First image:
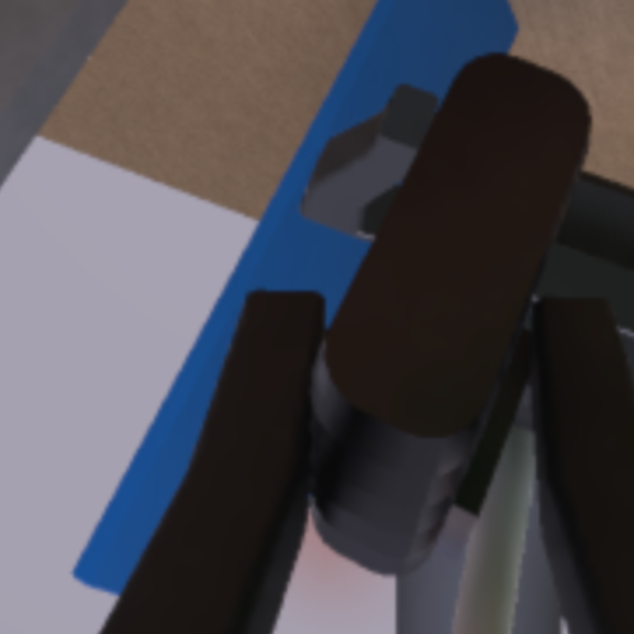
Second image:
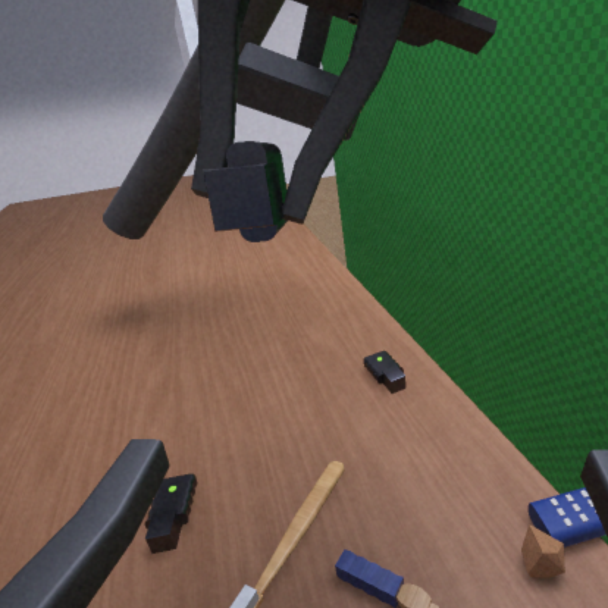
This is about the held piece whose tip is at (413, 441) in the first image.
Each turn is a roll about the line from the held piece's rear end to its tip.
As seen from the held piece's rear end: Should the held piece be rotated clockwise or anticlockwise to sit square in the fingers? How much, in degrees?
23 deg anticlockwise
